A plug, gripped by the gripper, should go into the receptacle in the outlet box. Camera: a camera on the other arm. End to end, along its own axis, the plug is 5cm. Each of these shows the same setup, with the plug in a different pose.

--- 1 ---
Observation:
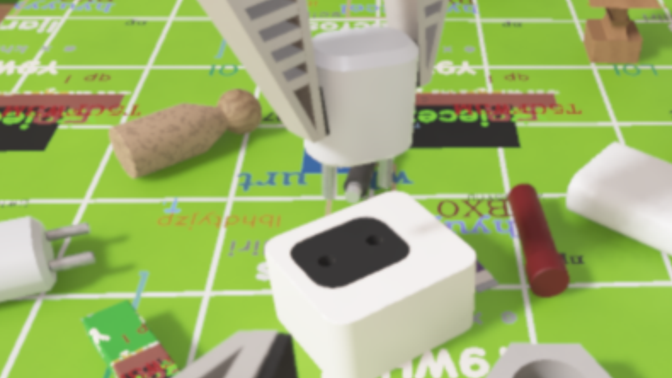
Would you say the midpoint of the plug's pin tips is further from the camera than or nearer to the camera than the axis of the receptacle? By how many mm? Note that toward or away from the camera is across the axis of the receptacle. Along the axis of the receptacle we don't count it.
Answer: nearer, 1 mm
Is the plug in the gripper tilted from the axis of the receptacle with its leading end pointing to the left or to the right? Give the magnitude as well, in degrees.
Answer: left, 5.3 degrees
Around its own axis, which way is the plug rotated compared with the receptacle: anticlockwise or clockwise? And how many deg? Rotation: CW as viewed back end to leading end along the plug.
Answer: clockwise, 8.0 degrees
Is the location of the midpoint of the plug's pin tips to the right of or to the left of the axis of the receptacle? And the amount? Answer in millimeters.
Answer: right, 4 mm

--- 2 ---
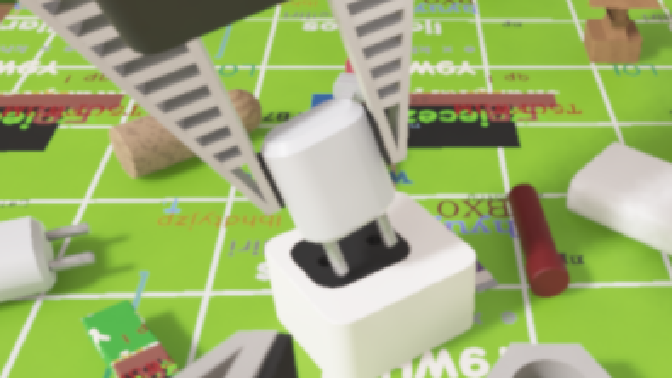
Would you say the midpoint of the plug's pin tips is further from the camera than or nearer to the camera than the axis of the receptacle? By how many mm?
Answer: nearer, 9 mm
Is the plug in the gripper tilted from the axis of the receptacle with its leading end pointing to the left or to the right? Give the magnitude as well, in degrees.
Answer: right, 15.8 degrees
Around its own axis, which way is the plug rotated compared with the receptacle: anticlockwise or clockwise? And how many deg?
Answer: clockwise, 3.0 degrees
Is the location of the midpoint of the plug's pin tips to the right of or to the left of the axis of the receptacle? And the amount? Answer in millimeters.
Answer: right, 5 mm
